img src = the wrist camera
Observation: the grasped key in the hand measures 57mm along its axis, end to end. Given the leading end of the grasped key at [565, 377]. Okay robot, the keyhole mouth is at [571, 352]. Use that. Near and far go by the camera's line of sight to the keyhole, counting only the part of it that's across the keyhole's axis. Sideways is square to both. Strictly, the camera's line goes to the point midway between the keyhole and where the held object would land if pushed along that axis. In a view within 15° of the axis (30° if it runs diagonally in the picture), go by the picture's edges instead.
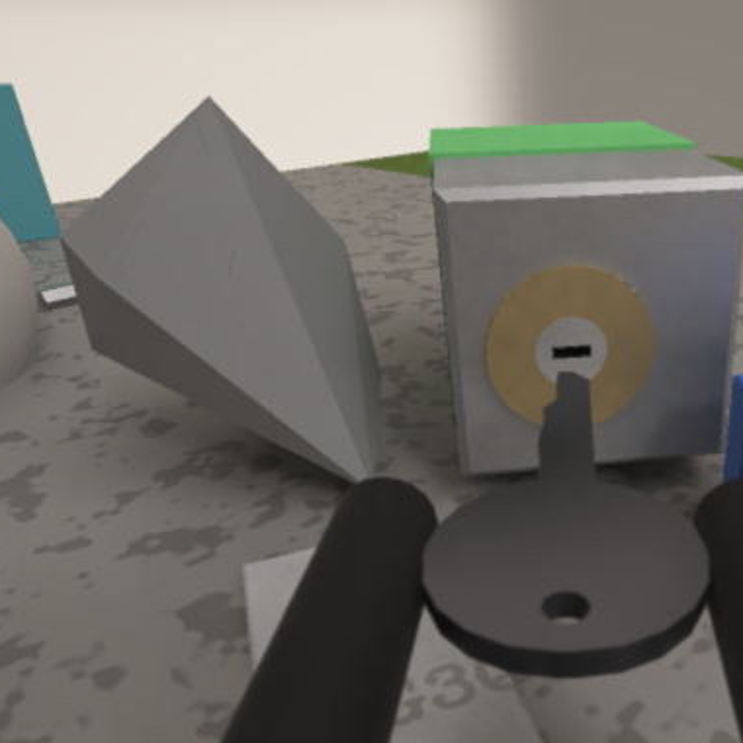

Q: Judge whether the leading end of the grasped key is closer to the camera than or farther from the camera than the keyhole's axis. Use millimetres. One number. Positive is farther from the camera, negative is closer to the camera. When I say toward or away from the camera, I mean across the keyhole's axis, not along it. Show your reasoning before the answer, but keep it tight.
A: Tip at [565, 377], keyhole at [571, 352]
Gap along the axis ≈ 23.1 mm
Pushed straight in, it lands at [545, 323]
Its miss has a component of 35.8 px closer to the camera
Scale that way ≈ 5.54 px/mm
Offset = 35.8 / 5.54 = 6.5 mm
=> -6.5
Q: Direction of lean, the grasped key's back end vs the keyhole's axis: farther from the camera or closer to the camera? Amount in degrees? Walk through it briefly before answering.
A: Tip at [565, 377]
50 mm back along its center line: [565, 608]
If it were straight, that would be at [651, 605]
The difference has a component of 25.0 px closer to the camera
At about 9.16 px/mm, that's 25.0 / 9.16 = 2.7 mm
Its back end leans asin(2.7 / 50) = 3° that way, so its tip points farther from the camera
=> Closer, 3°
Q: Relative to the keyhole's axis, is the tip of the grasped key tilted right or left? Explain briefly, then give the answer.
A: Tip at [565, 377]
50 mm back along its center line: [565, 608]
If it were straight, that would be at [651, 605]
The difference has a component of 80.2 px left
At about 11.9 px/mm, that's 80.2 / 11.9 = 6.7 mm
Its back end leans asin(6.7 / 50) = 8° that way, so its tip points right
=> Right
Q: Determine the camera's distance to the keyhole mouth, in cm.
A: 13.2 cm
